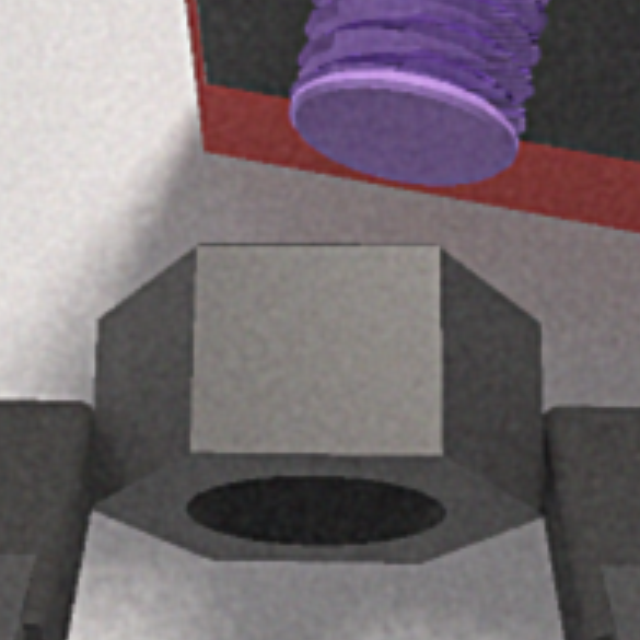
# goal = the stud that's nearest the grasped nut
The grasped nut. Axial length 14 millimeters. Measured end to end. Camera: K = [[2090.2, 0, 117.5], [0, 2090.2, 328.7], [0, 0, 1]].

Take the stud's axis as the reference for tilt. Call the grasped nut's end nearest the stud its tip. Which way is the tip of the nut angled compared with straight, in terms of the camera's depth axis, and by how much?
Away from the camera, 3°

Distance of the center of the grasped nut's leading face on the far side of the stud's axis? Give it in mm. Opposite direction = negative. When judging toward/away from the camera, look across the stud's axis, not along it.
4

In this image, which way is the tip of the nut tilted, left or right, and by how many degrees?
Left, 11 degrees

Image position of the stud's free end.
[401, 138]

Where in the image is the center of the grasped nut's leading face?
[316, 316]

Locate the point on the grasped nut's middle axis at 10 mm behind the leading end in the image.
[315, 459]

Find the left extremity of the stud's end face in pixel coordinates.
[294, 116]

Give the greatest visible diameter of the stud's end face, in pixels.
217 px

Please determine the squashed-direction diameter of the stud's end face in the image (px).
89 px

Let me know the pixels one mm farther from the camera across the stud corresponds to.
6.2

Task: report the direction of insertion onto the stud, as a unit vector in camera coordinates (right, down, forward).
[0.24, -0.92, 0.30]

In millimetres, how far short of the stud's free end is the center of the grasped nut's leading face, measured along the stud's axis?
12 mm

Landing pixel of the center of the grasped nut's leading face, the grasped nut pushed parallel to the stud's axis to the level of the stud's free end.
[353, 153]

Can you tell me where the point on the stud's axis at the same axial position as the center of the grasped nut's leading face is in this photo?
[364, 306]
